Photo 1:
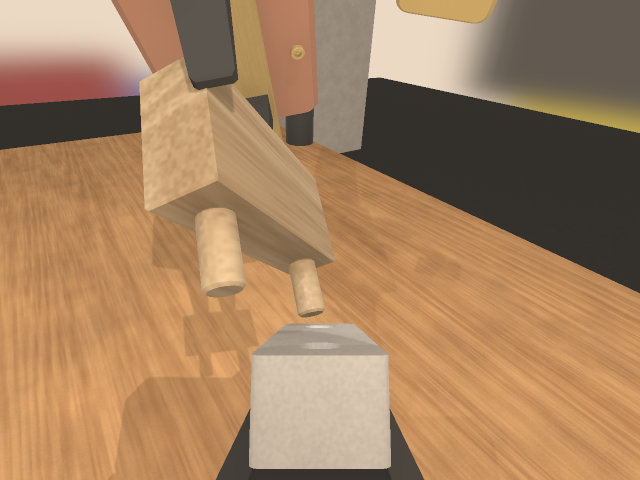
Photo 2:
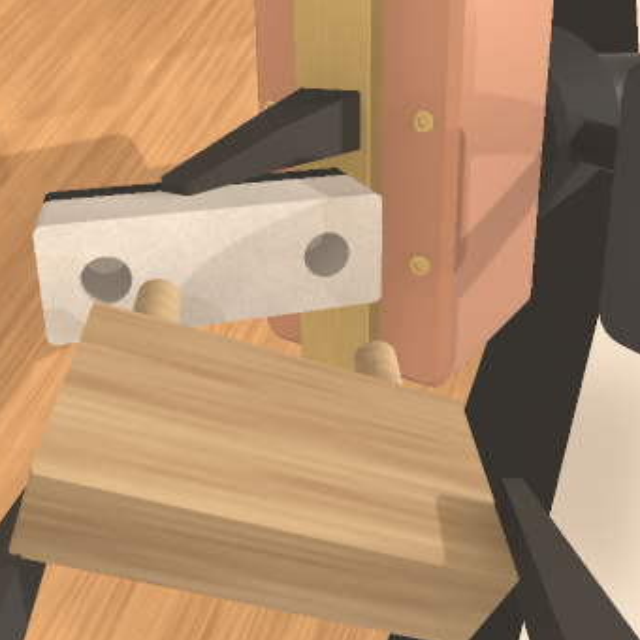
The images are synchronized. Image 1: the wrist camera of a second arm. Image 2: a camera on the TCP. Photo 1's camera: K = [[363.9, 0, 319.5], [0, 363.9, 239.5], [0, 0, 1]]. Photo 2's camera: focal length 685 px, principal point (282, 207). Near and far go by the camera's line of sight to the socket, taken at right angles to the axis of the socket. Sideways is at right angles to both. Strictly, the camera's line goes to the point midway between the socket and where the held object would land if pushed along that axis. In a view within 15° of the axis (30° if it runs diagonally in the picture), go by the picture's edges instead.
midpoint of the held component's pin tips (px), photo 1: (278, 305)
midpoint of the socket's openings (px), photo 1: (320, 334)
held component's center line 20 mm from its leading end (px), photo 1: (263, 221)
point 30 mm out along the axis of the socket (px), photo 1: (320, 205)
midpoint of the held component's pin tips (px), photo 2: (270, 325)
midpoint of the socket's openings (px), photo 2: (220, 267)
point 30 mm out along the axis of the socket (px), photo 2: (258, 346)
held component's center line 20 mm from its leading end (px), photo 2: (269, 414)
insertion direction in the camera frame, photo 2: [-0.25, -0.26, 0.93]
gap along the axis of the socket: 6.6 mm
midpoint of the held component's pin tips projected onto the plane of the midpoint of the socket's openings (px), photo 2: (261, 310)
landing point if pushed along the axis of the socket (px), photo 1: (277, 337)

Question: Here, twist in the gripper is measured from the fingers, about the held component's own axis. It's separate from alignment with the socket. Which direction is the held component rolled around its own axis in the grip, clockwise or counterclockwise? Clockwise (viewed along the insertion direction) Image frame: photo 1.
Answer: clockwise

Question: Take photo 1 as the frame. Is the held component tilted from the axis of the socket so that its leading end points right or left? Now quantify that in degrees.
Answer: 12° right

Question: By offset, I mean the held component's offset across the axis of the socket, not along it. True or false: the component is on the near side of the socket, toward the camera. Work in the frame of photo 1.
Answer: True

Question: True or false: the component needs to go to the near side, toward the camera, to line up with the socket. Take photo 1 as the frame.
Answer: False

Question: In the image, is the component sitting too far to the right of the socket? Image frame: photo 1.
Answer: No

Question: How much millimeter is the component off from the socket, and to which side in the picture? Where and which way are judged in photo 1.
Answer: 9.2 mm to the left

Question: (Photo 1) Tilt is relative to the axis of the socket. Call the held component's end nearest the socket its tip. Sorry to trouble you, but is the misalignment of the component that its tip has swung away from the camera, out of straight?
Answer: No

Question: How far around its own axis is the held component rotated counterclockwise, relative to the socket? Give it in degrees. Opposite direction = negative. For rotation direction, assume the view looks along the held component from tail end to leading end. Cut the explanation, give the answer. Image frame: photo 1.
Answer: -20
